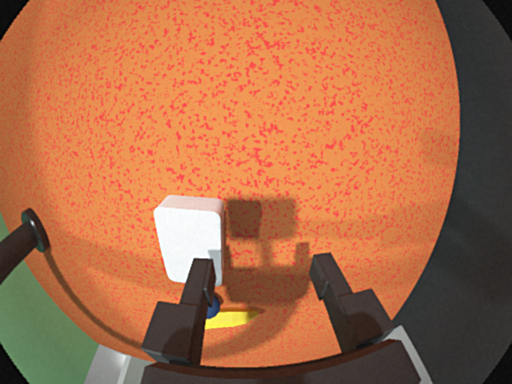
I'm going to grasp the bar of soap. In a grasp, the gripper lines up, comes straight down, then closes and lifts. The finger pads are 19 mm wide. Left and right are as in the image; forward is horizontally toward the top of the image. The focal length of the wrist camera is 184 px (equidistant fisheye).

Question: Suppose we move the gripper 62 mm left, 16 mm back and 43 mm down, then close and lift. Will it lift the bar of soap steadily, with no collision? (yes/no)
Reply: yes

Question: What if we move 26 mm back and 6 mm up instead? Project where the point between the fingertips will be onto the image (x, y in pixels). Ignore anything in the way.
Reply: (263, 296)

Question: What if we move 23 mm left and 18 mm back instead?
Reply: (231, 285)
